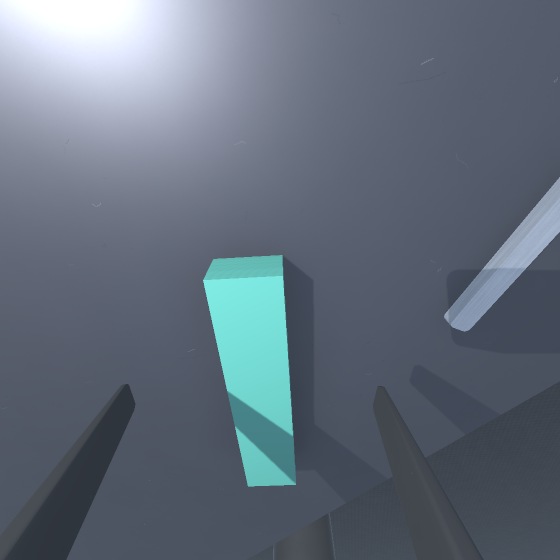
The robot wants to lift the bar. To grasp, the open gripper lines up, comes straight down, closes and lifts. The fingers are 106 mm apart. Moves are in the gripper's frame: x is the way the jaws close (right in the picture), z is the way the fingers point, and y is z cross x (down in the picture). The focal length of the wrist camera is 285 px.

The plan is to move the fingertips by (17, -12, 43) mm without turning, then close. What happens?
It's held firmly, and lifts cleanly.
